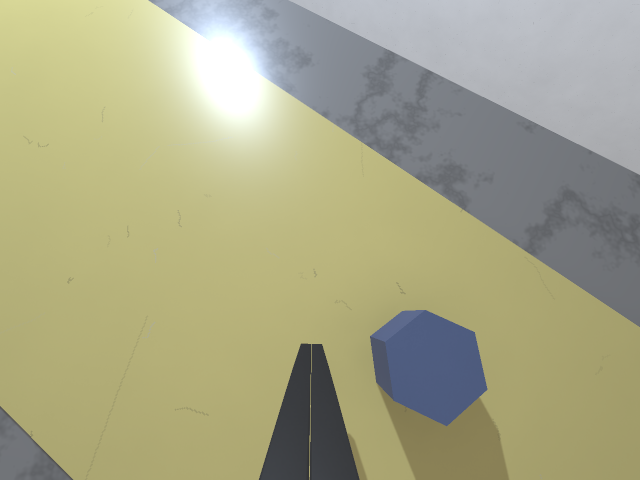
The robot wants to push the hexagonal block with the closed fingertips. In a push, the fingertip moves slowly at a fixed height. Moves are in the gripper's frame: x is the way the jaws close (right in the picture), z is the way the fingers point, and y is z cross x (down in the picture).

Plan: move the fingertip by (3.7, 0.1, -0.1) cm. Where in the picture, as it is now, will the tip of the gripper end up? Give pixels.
(397, 361)

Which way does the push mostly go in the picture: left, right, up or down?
right

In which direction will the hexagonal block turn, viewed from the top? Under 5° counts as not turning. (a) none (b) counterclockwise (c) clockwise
a

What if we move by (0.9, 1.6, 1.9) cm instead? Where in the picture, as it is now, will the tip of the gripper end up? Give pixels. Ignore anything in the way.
(328, 356)

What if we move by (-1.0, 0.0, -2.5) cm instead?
(282, 407)

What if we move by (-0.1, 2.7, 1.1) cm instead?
(309, 385)
